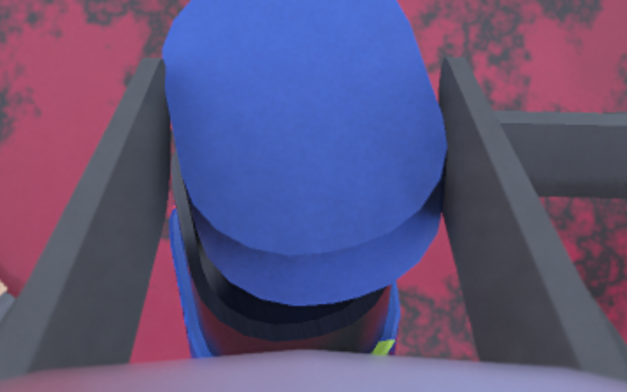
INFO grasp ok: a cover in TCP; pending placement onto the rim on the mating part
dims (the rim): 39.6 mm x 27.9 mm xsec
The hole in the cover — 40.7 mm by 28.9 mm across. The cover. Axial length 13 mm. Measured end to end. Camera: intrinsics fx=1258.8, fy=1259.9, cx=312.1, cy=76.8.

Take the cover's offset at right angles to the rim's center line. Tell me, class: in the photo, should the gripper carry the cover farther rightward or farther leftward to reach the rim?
It should carry it farther leftward.

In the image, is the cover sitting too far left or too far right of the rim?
Right

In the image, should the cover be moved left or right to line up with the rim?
Left

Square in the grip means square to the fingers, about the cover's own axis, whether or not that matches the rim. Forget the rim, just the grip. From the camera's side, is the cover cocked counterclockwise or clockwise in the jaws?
counterclockwise

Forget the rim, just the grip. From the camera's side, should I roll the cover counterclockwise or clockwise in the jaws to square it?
clockwise

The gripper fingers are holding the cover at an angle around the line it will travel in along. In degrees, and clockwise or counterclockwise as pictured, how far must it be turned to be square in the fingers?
12 degrees, clockwise

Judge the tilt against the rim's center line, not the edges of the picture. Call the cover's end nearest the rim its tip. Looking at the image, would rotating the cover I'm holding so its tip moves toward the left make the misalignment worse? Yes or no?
No

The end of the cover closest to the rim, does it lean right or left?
It leans right.

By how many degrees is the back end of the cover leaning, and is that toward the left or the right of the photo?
4°, toward the left.
